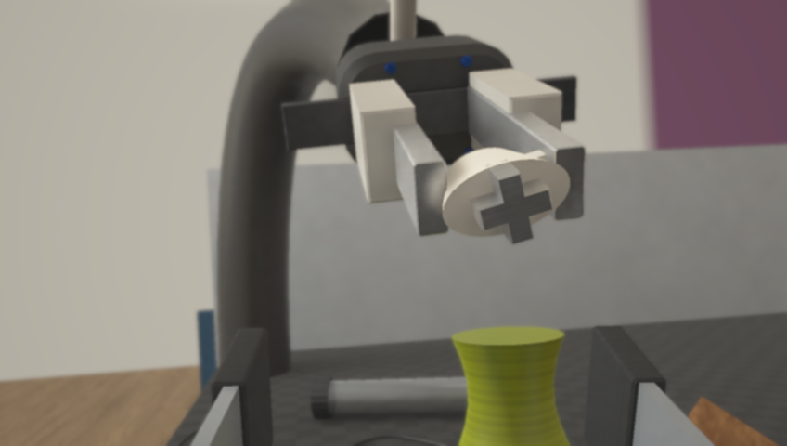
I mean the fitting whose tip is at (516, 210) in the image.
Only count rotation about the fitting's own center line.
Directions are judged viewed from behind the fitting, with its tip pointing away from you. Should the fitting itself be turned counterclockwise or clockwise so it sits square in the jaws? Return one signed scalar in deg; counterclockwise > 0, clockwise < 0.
11
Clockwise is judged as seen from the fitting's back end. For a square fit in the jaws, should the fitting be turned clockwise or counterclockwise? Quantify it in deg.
counterclockwise, 11°
